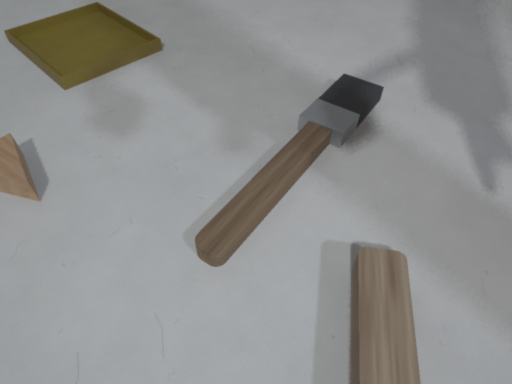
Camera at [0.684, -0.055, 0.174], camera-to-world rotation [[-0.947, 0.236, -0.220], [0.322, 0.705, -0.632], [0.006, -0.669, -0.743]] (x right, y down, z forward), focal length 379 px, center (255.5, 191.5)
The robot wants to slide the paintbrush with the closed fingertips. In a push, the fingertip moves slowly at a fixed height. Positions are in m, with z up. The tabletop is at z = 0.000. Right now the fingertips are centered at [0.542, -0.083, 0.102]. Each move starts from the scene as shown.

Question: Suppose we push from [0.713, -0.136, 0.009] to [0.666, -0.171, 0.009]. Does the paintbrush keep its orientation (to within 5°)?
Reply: Yes.

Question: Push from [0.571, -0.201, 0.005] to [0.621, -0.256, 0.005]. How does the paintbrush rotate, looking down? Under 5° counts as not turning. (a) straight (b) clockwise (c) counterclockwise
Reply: b

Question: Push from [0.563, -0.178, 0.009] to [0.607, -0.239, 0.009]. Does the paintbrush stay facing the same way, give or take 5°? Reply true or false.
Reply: false

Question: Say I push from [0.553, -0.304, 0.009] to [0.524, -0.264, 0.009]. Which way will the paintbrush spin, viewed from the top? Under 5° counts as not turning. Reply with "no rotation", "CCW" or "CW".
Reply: CW
